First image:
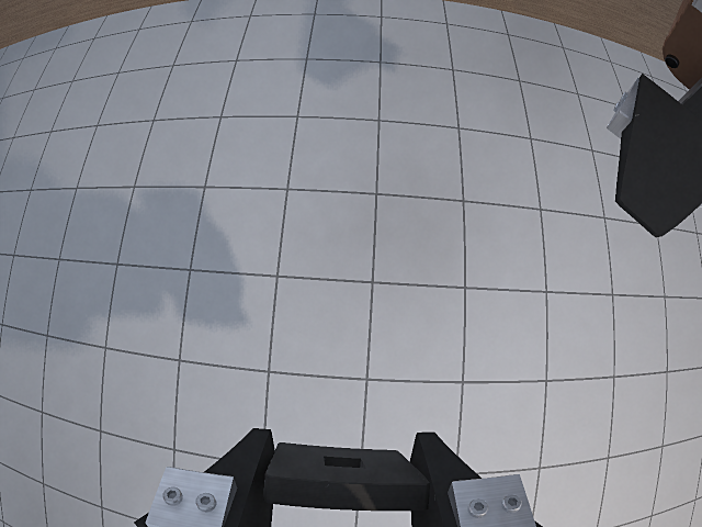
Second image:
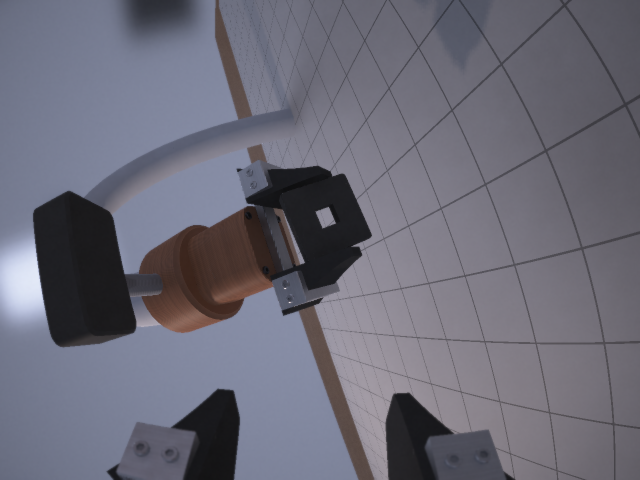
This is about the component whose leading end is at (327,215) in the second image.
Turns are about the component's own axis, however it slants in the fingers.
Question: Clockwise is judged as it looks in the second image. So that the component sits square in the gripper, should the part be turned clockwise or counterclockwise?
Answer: Clockwise
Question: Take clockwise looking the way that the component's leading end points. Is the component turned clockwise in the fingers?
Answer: Yes
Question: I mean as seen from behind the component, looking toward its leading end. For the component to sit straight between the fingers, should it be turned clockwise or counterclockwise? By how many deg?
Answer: Counterclockwise, 5°
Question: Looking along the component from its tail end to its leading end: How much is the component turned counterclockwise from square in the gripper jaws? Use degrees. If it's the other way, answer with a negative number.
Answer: -5
